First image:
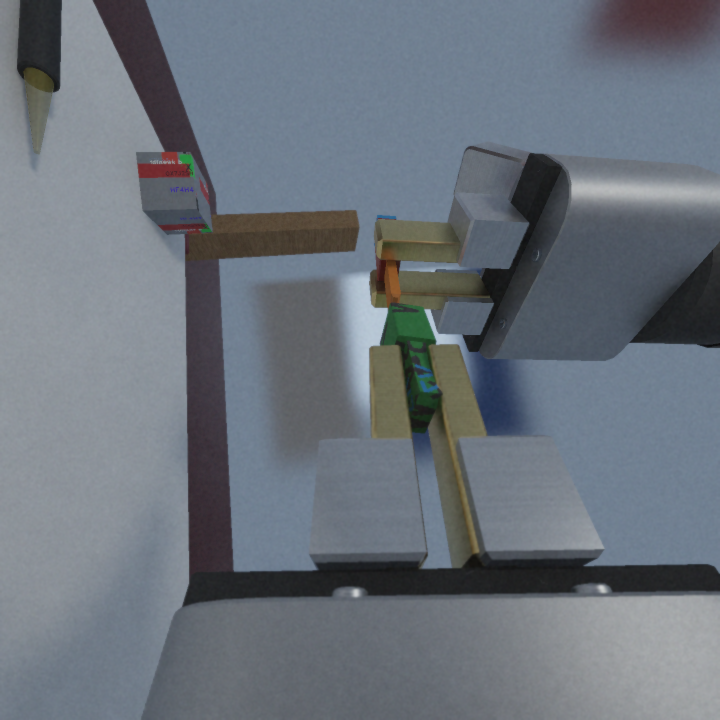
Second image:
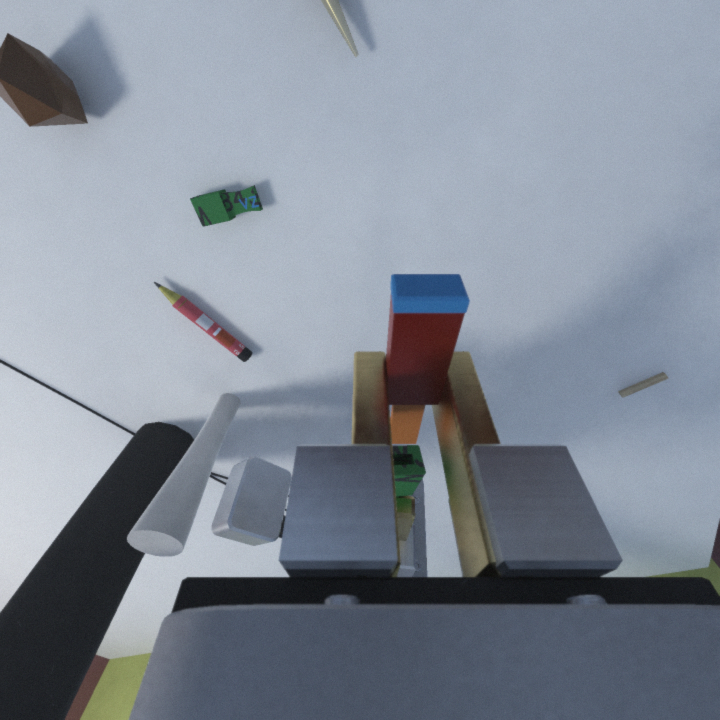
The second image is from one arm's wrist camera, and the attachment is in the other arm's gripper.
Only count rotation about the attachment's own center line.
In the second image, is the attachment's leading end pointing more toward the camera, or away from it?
toward
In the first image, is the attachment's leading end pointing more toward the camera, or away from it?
away
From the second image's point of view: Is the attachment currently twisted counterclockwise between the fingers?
yes
